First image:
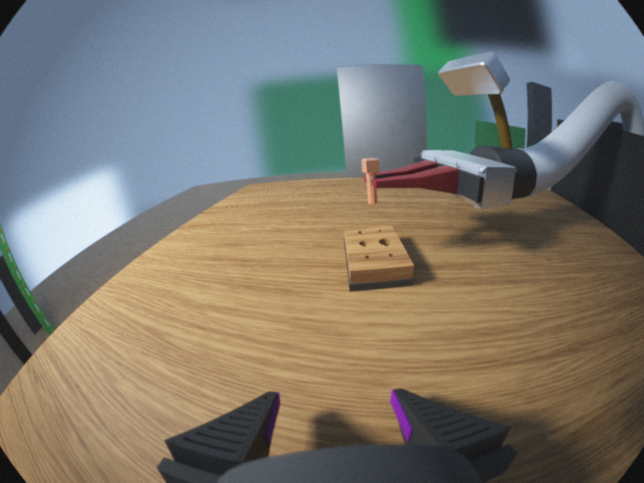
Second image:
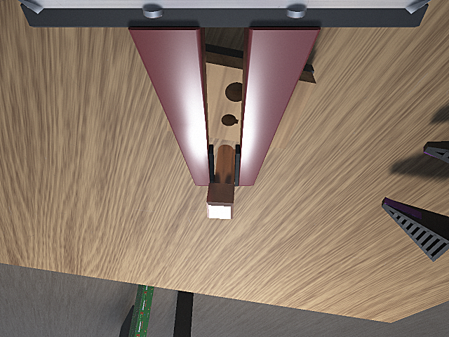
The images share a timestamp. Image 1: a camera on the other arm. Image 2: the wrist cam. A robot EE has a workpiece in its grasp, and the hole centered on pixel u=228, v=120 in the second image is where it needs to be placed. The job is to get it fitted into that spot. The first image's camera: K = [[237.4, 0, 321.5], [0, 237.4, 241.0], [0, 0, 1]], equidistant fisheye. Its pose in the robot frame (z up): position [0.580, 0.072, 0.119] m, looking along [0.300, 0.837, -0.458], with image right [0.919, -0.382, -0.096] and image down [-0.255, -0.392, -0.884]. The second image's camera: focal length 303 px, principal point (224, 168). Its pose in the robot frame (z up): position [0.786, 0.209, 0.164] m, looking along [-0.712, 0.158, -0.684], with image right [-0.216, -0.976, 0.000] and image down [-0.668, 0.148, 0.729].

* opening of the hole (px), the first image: (363, 243)
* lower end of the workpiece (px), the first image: (372, 202)
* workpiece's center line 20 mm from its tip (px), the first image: (371, 179)
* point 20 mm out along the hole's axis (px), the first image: (363, 222)
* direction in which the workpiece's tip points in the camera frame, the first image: [0.11, 0.91, 0.40]
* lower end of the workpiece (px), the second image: (225, 150)
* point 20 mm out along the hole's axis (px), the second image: (229, 142)
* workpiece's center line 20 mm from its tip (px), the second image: (222, 181)
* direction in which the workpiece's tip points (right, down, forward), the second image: [0.07, -0.73, 0.68]
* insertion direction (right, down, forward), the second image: [0.00, -0.73, 0.68]
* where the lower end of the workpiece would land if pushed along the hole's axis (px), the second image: (225, 107)
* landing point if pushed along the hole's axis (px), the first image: (373, 240)

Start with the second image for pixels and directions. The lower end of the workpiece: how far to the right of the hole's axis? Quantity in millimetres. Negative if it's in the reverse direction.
-2

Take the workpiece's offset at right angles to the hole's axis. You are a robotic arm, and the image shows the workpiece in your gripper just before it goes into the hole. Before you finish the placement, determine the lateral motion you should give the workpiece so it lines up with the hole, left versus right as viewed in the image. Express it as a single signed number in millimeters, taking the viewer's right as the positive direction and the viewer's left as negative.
+2 mm

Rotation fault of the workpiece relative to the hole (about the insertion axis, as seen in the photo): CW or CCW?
CCW

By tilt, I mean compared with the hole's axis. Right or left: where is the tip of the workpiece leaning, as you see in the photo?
right

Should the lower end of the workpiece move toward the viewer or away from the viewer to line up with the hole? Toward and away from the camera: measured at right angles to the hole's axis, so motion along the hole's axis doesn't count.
away

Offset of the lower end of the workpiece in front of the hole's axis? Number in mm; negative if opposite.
9

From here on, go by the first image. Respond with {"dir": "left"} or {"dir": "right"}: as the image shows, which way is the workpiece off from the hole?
{"dir": "right"}
